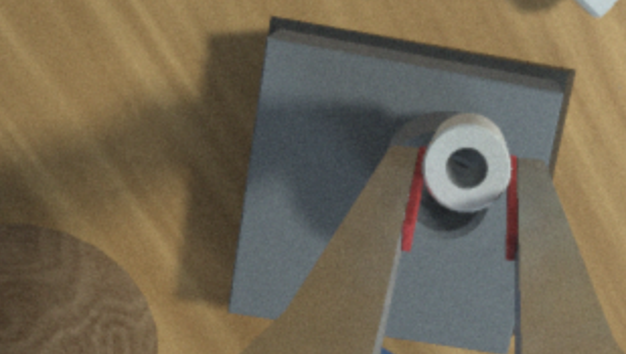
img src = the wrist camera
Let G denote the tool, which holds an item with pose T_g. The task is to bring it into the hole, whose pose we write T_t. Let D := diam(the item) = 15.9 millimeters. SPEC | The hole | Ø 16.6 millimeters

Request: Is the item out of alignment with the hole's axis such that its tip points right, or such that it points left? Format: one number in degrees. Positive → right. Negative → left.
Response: 1.2
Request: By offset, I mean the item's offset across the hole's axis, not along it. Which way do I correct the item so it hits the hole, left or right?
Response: left
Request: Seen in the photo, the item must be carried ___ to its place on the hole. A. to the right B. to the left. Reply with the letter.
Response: B
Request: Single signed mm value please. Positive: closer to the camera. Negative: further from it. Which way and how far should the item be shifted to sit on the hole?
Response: -11.2
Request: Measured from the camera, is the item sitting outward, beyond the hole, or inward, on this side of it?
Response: Inward
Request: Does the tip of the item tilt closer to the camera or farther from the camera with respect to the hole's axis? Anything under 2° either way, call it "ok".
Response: farther
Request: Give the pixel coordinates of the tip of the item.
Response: (468, 150)
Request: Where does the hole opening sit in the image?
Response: (444, 197)
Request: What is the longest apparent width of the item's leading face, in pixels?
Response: 75 px
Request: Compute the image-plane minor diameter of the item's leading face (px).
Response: 74 px
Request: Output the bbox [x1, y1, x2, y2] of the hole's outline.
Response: [406, 160, 482, 233]
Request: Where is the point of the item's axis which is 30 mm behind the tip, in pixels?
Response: (466, 167)
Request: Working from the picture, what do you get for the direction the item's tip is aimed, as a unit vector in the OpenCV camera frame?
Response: [-0.06, -0.09, 0.99]
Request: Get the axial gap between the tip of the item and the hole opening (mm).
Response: 2.8 mm
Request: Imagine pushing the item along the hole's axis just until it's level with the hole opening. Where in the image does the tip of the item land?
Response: (468, 147)
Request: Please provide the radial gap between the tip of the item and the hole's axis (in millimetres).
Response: 12.3 mm
